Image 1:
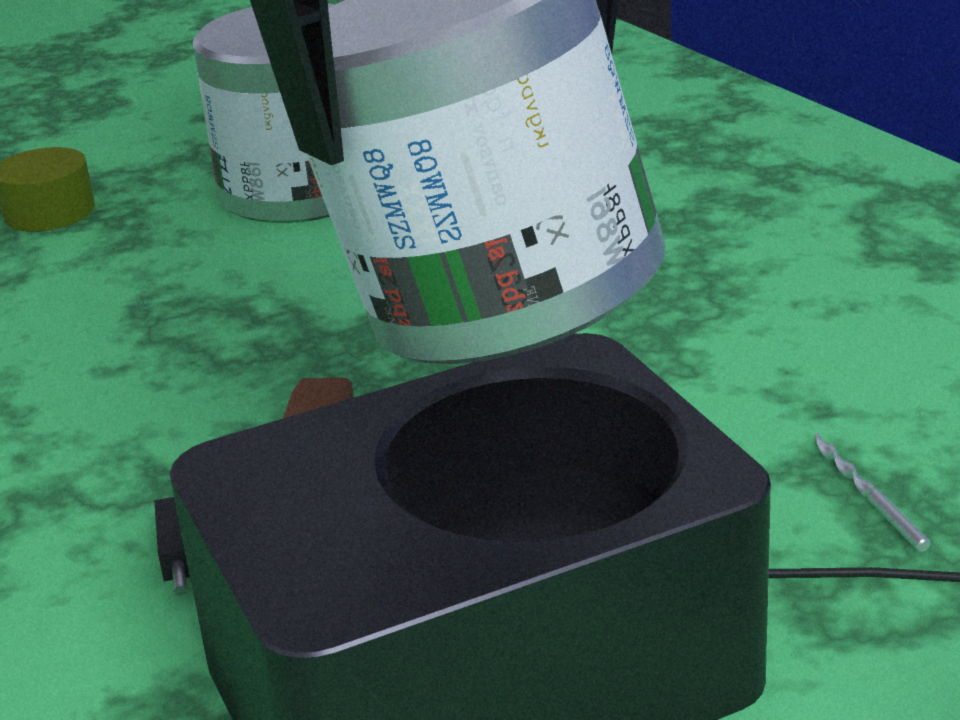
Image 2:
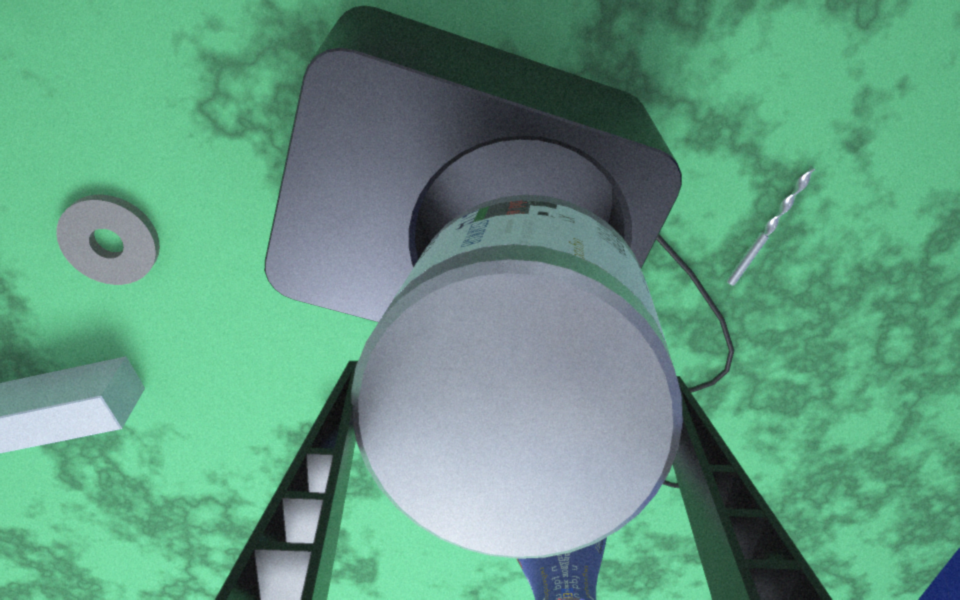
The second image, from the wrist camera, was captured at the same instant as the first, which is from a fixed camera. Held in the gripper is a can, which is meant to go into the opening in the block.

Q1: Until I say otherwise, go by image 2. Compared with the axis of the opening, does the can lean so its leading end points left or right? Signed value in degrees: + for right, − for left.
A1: 5
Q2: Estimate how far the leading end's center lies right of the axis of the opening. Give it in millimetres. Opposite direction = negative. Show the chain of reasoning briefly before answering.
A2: Leading end at (527, 310), opening at (520, 243)
Gap along the axis ≈ 39.7 mm
Pushed straight in, it lands at (520, 243)
Its miss has a component of 0.1 px right
Scale that way ≈ 3.17 px/mm
Offset = 0.1 / 3.17 = 0.0 mm
So: 0.0
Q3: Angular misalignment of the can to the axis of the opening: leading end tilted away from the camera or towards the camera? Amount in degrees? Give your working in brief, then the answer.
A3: If it were straight, the can would be seen about 33° from end-on
It's seen about 20° from end-on
Its tail end leans 33 - 20 = 13° towards the camera, so its leading end points away from the camera
So: 13° away
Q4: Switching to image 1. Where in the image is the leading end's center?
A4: (520, 292)
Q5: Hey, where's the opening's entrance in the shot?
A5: (530, 447)
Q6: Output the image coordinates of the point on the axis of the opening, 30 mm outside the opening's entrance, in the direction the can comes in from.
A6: (522, 331)
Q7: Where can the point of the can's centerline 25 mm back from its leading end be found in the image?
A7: (485, 186)
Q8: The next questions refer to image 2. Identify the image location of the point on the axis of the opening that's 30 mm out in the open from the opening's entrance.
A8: (525, 292)
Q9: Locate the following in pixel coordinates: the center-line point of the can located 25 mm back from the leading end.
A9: (523, 345)
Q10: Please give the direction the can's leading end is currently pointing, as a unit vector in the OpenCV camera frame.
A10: [0.10, -0.32, 0.94]
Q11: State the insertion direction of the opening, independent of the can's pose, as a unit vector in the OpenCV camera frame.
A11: [-0.01, -0.53, 0.85]
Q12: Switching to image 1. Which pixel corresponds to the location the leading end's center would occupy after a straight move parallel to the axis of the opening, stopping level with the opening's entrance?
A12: (530, 447)
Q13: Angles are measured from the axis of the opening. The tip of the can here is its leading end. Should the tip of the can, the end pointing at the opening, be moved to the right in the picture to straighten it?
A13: No
